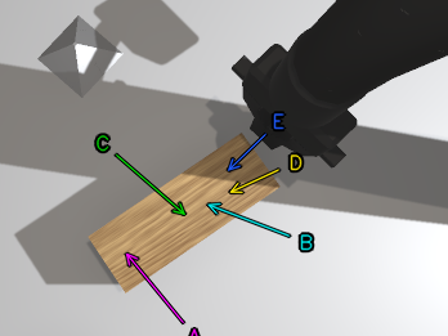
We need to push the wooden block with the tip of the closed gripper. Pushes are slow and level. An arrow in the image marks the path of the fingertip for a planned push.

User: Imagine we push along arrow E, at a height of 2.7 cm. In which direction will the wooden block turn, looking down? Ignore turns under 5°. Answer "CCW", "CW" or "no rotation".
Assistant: no rotation
